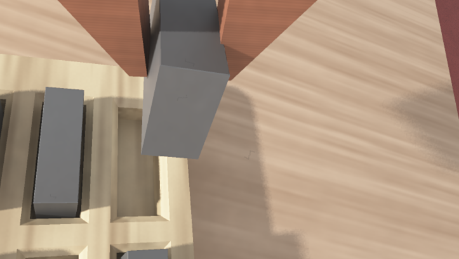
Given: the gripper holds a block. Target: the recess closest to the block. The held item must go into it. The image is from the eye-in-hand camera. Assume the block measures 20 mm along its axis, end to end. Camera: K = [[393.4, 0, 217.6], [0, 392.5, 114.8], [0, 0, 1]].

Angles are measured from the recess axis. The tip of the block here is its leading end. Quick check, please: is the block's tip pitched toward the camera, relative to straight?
Yes
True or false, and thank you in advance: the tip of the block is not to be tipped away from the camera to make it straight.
False
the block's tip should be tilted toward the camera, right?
no
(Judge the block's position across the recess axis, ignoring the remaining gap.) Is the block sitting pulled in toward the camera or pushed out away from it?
Pulled in toward the camera, 3.6 mm.
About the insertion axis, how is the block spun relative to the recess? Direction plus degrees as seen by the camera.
CW 5°
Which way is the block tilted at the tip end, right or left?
Right
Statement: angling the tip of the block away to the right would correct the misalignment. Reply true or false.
false
